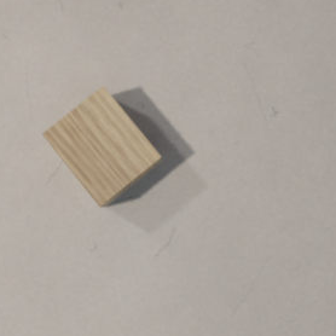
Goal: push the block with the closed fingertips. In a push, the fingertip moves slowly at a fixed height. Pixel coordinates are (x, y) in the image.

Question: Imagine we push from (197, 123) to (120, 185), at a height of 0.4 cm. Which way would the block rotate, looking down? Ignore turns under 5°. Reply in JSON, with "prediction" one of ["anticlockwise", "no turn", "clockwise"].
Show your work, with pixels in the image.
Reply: In the image, it goes mostly left.
The center of mass is at (104, 148).
The push's line passes below the center of mass.
Pushing left, below the center of mass, turns it clockwise.
Answer: {"prediction": "clockwise"}
